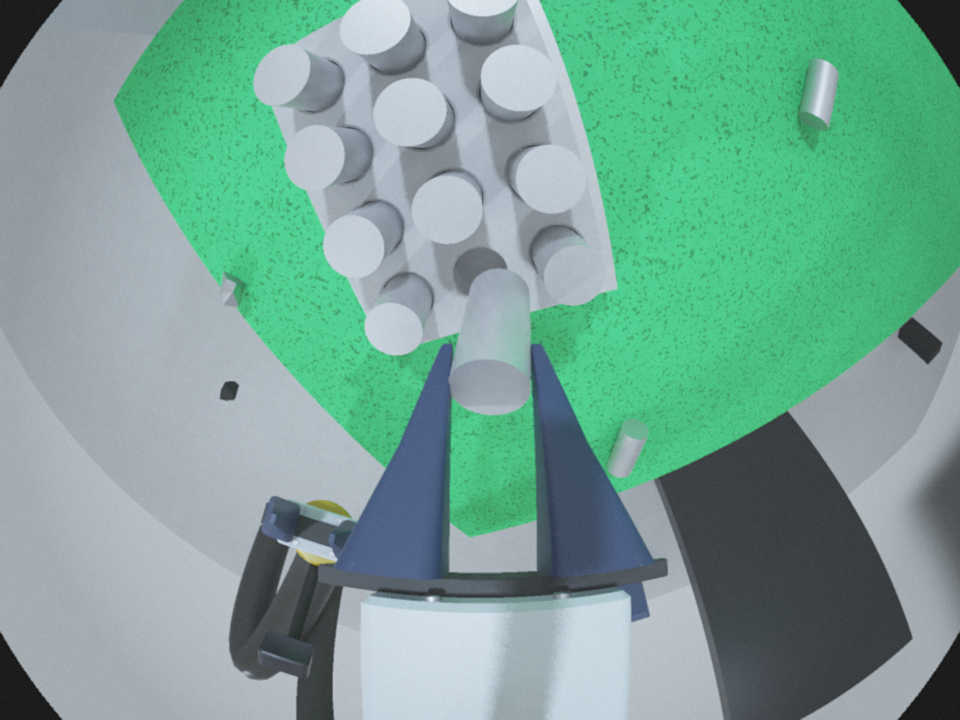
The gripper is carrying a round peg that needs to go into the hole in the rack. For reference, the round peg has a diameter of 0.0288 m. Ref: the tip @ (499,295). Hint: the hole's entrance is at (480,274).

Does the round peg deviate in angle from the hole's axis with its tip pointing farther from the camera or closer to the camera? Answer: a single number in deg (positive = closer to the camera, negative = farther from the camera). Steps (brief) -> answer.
If it were straight, the round peg would be seen about 23° from end-on
It's seen about 33° from end-on
Its back end leans 33 - 23 = 10° farther from the camera, so its tip points closer to the camera
Answer: +10

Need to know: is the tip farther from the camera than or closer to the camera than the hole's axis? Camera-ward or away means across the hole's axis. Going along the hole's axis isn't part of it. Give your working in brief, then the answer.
Tip at (499,295), hole at (480,274)
Gap along the axis ≈ 26.8 mm
Pushed straight in, it lands at (497,275)
Its miss has a component of 2.2 px farther from the camera
Scale that way ≈ 1.7 px/mm
Offset = 2.2 / 1.7 = 1.3 mm
Answer: Farther

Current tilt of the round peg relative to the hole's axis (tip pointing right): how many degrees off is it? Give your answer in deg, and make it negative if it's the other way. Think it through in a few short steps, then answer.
Tip at (499,295)
50 mm back along its center line: (491,368)
If it were straight, that would be at (506,351)
The difference has a component of 16.1 px left
At about 2.78 px/mm, that's 16.1 / 2.78 = 5.8 mm
Its back end leans asin(5.8 / 50) = 7° that way, so its tip points right
Answer: +7

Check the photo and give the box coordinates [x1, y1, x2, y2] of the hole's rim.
[452, 248, 508, 299]

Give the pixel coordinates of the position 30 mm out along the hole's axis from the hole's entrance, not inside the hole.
(480,296)

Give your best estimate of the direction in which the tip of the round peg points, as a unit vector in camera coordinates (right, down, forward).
[0.10, -0.68, 0.72]
